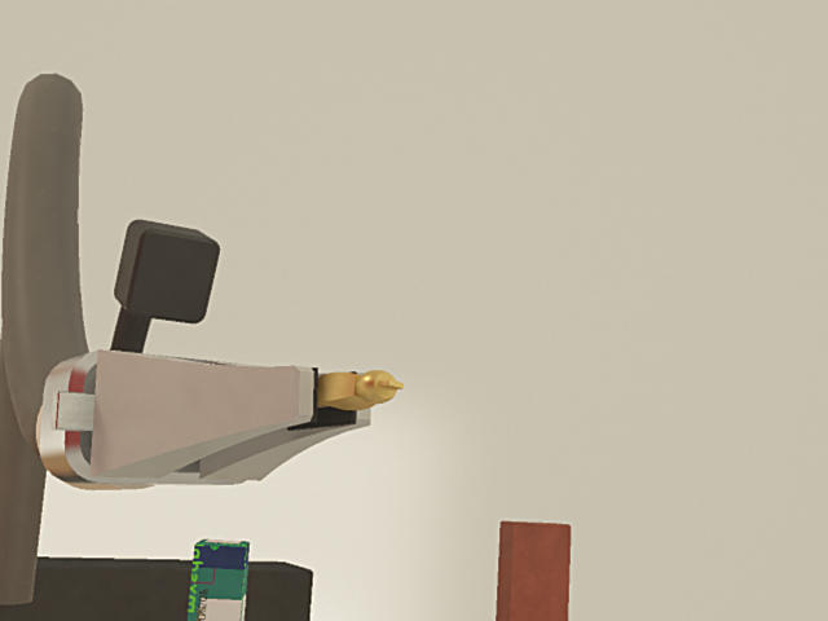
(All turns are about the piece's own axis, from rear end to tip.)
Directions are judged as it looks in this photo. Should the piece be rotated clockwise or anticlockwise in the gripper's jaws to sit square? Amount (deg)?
9° anticlockwise

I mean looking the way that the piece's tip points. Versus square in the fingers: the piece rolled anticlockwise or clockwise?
Anticlockwise

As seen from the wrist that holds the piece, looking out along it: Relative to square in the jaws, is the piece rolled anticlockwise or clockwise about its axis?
Anticlockwise
